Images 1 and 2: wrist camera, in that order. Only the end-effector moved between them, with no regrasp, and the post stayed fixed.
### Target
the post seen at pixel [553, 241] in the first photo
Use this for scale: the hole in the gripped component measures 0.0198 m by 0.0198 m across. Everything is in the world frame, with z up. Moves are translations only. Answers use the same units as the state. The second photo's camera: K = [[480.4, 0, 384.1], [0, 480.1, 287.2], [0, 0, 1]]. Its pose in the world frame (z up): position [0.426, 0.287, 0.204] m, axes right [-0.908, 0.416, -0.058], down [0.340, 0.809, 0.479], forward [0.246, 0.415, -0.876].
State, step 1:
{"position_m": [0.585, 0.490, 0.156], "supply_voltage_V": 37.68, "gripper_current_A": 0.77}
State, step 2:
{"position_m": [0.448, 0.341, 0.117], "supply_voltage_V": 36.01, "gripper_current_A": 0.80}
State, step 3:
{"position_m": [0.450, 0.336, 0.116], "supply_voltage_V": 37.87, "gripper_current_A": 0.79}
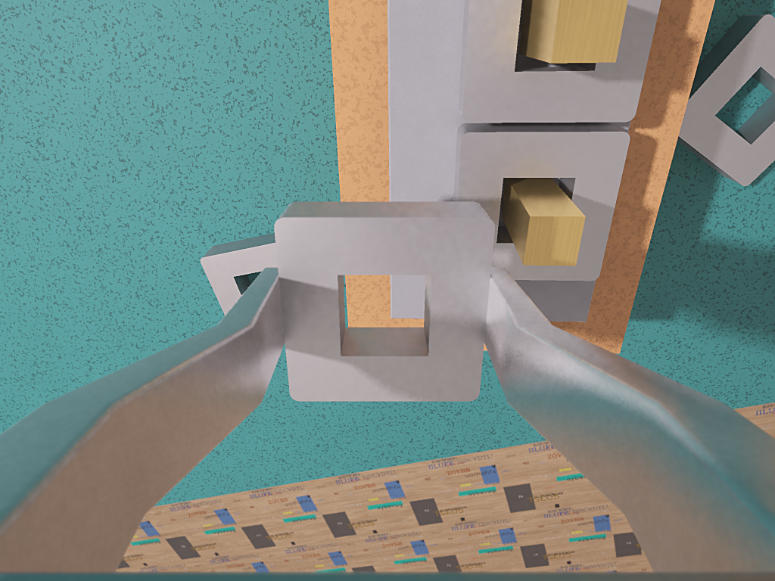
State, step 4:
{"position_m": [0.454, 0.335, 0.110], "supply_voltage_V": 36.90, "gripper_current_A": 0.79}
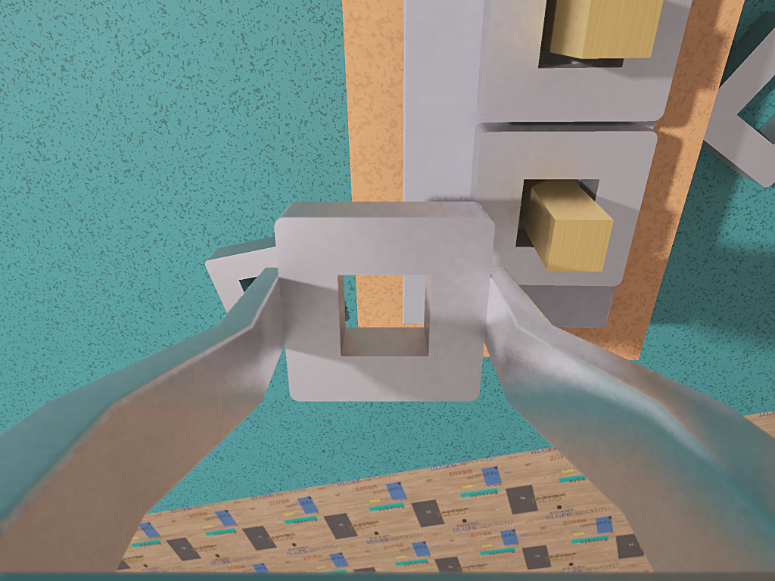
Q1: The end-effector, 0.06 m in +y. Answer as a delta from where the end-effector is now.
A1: [0.000, 0.060, 0.000]
